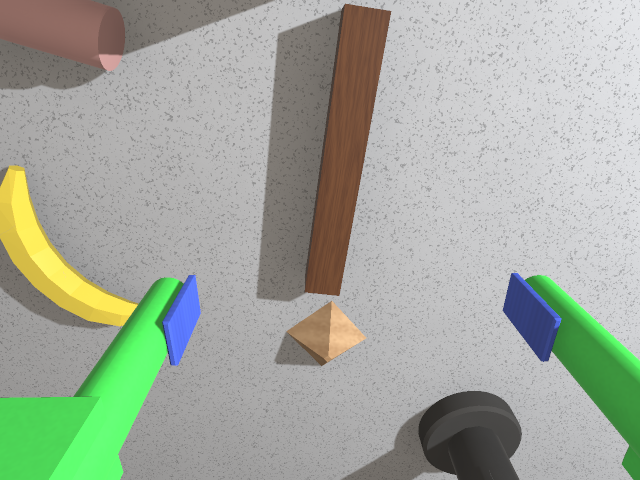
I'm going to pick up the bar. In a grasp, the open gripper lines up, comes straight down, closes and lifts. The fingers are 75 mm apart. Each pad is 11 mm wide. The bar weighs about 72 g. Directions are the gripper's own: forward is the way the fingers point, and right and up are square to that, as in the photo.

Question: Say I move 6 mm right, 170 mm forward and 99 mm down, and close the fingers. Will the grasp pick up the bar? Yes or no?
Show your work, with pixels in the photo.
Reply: Open fingertips: [283, 284] and [384, 283]
Their height above the table: 15 mm
Way in: clear.
The fingers overlap it by 12 mm from their tips.
Width at the pads: 25 mm
Once gripped, the pads press on it head-on.
Weight: about 72 g
Center of mass: [340, 166], 87 mm horizontally from the middle of where it's gripped
The pads can hold that.
Answer: Yes

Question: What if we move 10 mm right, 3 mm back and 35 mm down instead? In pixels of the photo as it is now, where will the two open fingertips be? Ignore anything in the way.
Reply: [248, 408] and [520, 405]

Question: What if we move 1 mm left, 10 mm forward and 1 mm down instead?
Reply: [205, 277] and [486, 276]
